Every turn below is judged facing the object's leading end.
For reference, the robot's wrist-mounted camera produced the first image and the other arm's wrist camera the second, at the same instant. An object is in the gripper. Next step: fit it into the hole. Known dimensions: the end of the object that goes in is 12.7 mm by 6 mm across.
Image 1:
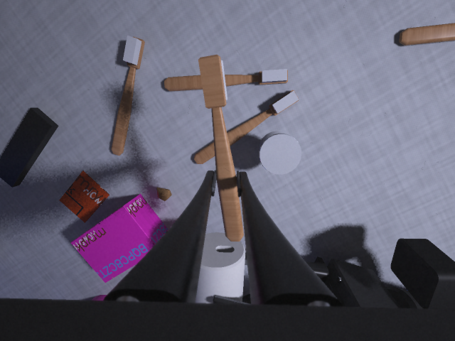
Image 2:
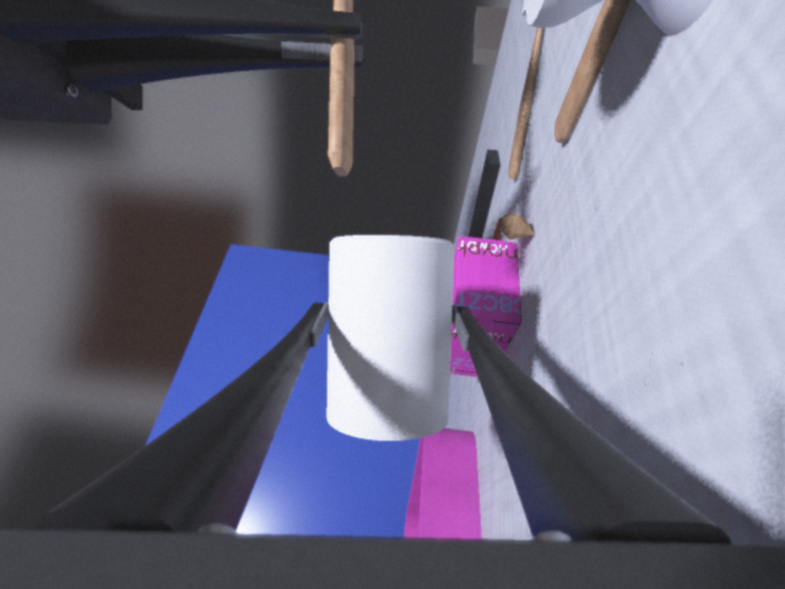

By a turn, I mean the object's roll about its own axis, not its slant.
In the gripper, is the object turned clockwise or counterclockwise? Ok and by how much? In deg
12 degrees counterclockwise

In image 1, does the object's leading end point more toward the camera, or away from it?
Away
